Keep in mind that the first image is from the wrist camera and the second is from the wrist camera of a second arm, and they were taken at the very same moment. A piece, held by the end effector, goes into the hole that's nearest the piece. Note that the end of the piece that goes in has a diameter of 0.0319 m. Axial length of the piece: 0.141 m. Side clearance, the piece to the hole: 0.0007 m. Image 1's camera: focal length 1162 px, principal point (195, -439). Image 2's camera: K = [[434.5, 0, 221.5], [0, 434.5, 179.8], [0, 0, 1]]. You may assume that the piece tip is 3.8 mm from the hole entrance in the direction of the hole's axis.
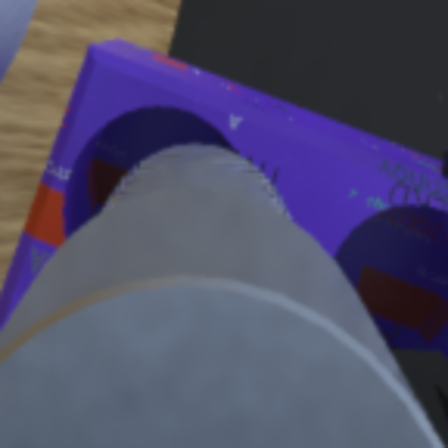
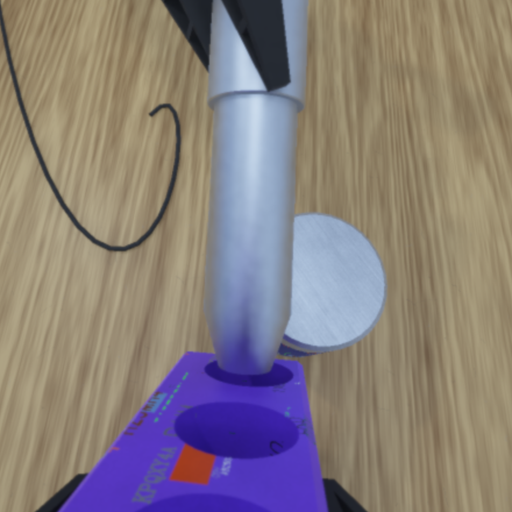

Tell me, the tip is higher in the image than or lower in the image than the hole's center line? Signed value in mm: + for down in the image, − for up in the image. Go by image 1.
3.5
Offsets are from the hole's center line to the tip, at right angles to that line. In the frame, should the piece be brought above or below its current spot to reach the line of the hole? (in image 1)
Above
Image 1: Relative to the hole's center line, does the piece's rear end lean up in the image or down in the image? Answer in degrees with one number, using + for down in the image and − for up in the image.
0
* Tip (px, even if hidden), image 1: (196, 236)
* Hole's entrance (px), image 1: (157, 209)
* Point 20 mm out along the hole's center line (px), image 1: (153, 228)
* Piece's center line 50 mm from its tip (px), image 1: (194, 300)
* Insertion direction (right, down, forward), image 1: [0.01, 0.37, 0.93]
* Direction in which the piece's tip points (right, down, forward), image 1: [0.01, 0.37, 0.93]
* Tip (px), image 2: (244, 366)
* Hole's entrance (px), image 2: (248, 371)
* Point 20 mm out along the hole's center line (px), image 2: (250, 316)
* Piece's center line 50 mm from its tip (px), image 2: (250, 226)
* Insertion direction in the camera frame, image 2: [-0.05, 0.99, -0.12]
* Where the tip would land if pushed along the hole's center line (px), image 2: (244, 377)
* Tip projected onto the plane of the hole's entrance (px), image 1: (196, 232)
